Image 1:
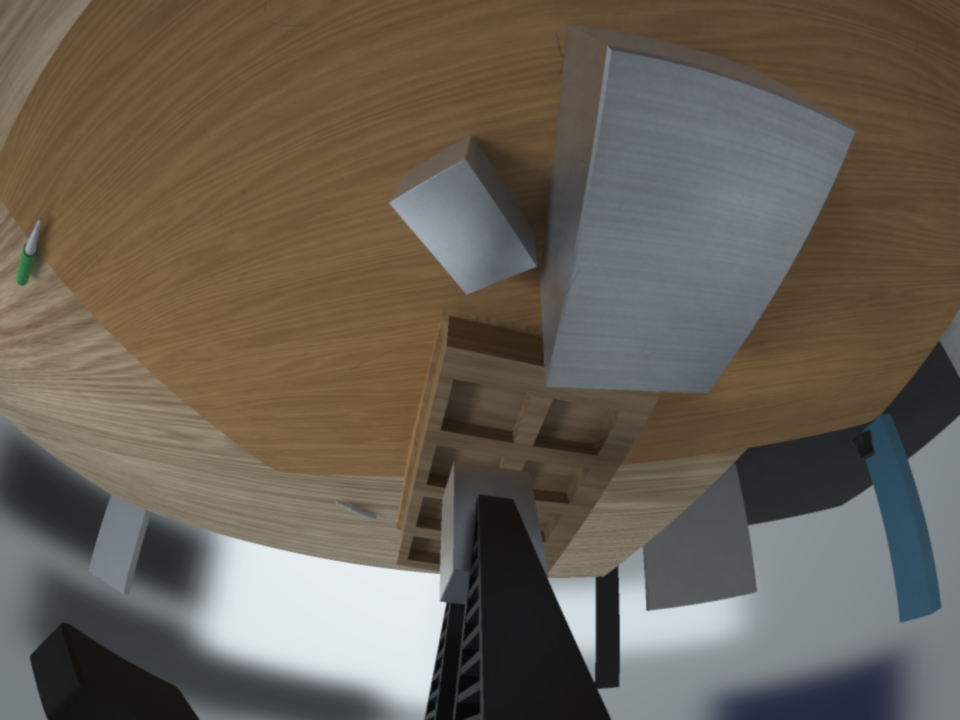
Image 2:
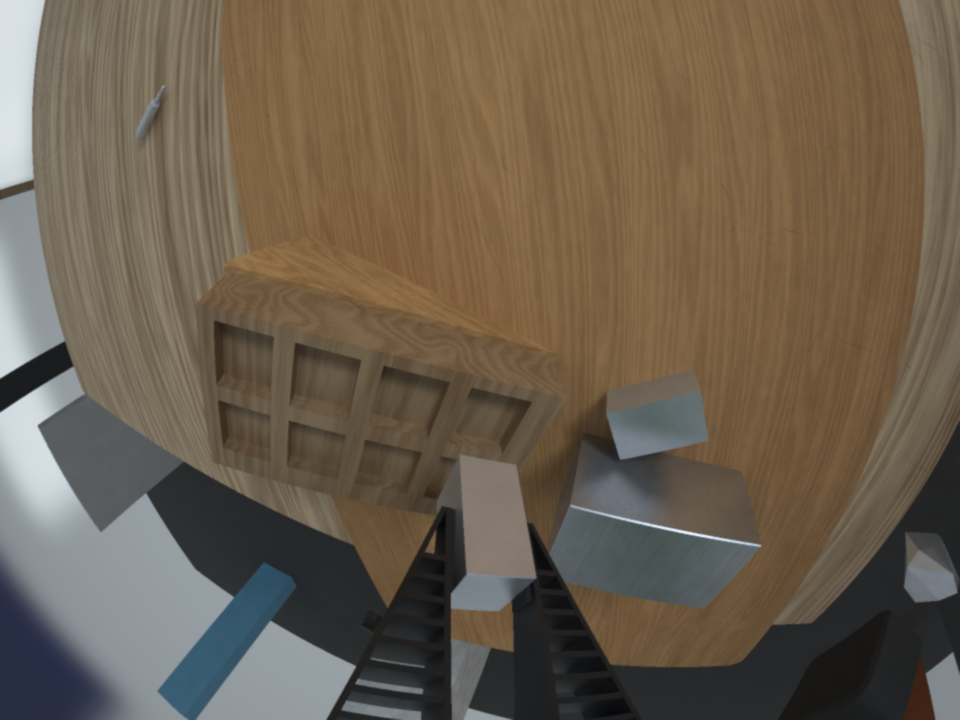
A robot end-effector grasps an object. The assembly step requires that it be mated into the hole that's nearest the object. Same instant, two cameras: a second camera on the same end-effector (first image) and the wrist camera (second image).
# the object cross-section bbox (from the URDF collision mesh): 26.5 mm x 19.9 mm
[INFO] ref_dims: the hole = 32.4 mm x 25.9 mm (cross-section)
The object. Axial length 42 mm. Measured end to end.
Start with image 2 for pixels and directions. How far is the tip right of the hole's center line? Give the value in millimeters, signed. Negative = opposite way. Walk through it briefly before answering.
Tip at (474, 483), hole at (488, 423)
Gap along the axis ≈ 32.8 mm
Pushed straight in, it lands at (469, 420)
Its miss has a component of 17.8 px left
Scale that way ≈ 2.43 px/mm
Offset = 17.8 / 2.43 = 7.3 mm
=> -7.3

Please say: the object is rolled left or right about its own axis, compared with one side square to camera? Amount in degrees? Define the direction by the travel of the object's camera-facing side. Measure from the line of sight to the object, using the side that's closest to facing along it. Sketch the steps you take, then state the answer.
Across its tip, its midline runs from (447, 478) to (501, 487)
Square to the camera, that would run from (446, 485) to (503, 480)
So it's rolled about 23° right
=> 23° right

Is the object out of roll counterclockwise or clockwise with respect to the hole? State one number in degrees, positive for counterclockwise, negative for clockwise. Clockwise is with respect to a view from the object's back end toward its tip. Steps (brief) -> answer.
Across its tip, its midline runs from (447, 478) to (501, 487)
Matched to the hole, that would run from (447, 478) to (501, 487)
So it's rolled about 0°
=> 0

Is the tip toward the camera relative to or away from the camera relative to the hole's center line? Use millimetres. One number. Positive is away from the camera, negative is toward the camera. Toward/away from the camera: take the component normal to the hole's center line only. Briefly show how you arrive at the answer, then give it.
Image 2: tip at (474, 483), hole at (488, 423)
Image 1: tip at (484, 485), hole at (485, 413)
Let g be the gap along the axis, d the offset away from image 2's camera, and s the offset to the right in image 2
s ≈ -7.3 mm
In image 2 it looks 20.3 mm out along the axis: 0.69 g + 0.72 d + 0.02 s = 20.3
In image 1 it looks -2.5 mm across the axis (right is positive): 1.0 d - 0.1 s = -2.5
Solving: g = 33.0 mm, d = -3.2 mm
=> -3.2
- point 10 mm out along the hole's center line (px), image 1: (487, 428)
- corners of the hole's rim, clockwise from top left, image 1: (453, 379), (533, 394), (514, 443), (440, 430)
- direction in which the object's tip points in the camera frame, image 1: [-0.04, -0.48, 0.87]
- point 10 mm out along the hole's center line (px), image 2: (490, 441)
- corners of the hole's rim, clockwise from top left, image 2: (471, 387), (532, 401), (501, 454), (446, 443)
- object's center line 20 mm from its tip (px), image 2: (479, 531)
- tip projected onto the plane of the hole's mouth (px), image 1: (481, 428)
